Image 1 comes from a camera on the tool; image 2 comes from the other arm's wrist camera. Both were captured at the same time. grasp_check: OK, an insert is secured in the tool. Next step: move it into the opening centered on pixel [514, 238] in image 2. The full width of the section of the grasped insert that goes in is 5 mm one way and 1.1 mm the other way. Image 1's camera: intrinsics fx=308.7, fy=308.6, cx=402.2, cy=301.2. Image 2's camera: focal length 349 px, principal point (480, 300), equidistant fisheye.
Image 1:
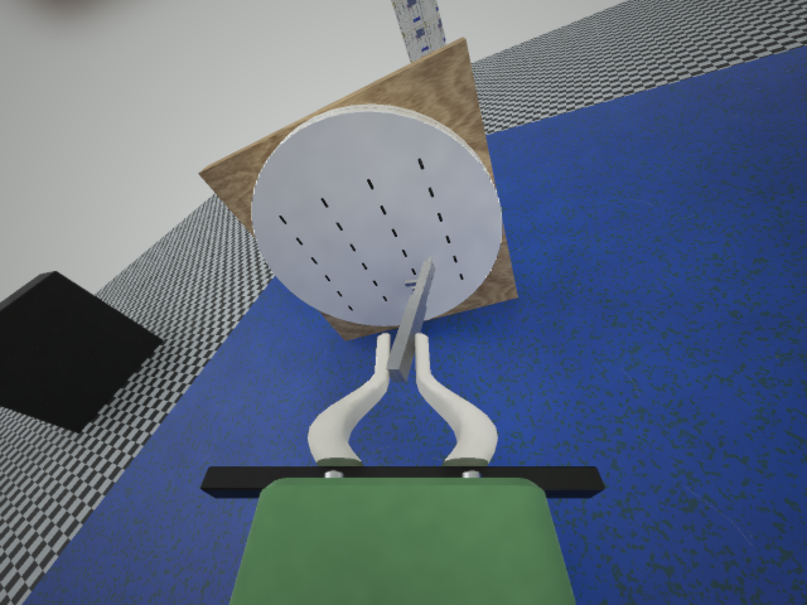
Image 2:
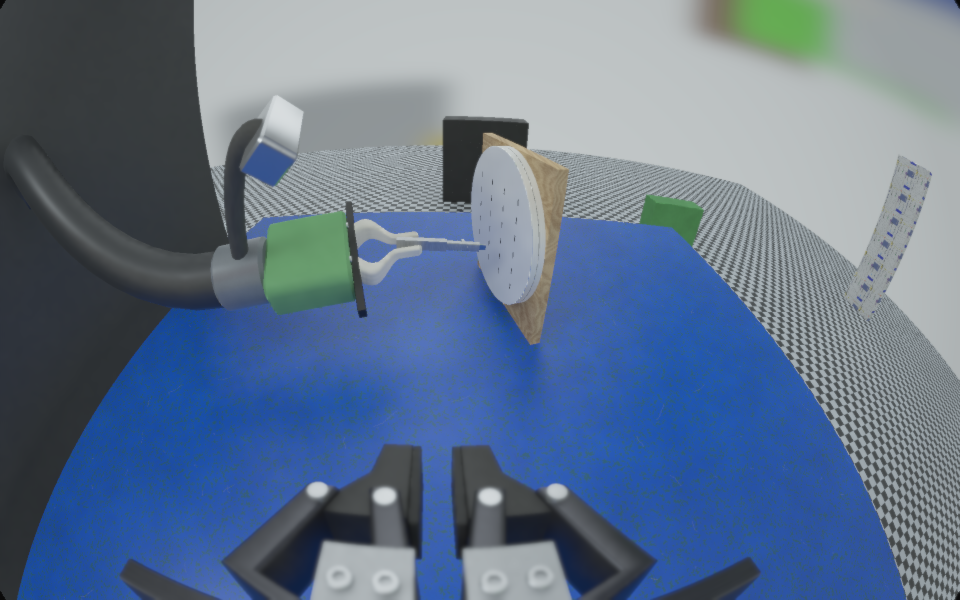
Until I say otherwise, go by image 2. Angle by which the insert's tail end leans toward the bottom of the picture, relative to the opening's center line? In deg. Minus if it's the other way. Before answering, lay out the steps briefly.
Tip at (485, 247)
50 mm back along its center line: (422, 244)
If it were straight, that would be at (423, 255)
The difference has a component of 11.7 px toward the top of the picture
At about 1.3 px/mm, that's 11.7 / 1.3 = 9.0 mm
Its tail end leans asin(9.0 / 50) = 10° that way, so its tip points toward the bottom of the picture
=> -10
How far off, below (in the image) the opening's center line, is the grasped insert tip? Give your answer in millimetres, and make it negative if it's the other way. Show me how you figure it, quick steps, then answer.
Tip at (485, 247), opening at (514, 238)
Gap along the axis ≈ 20.1 mm
Pushed straight in, it lands at (508, 244)
Its miss has a component of 5.4 px toward the bottom of the picture
Scale that way ≈ 1.25 px/mm
Offset = 5.4 / 1.25 = 4.3 mm
=> +4.3
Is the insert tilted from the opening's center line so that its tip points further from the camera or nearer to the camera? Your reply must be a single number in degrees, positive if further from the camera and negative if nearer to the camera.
-9
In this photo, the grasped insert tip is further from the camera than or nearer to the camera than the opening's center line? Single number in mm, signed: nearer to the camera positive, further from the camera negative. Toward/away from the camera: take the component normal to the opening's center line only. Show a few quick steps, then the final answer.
Image 2: tip at (485, 247), opening at (514, 238)
Image 1: tip at (431, 259), opening at (440, 217)
Let g be the gap along the axis, d the offset away from image 2's camera, and s the offset downward in image 2
s ≈ 4.3 mm
In image 2 it looks 23.5 mm out along the axis: 0.92 g + 0.4 d = 23.5
In image 1 it looks -7.1 mm across the axis (right is positive): -0.77 d + 0.63 s = -7.1
Solving: g = 20.0 mm, d = 12.7 mm
=> -12.7
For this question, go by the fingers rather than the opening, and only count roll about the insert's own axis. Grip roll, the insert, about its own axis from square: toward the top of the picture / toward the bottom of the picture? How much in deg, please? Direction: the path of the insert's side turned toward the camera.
Hard to tell from this view: probably between 42° up and 8° up. I'd look again from closer, or from another side.
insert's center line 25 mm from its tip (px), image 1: (421, 291)
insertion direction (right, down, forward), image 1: [0.02, -0.71, 0.70]
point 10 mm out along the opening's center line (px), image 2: (502, 239)
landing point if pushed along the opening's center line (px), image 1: (429, 237)
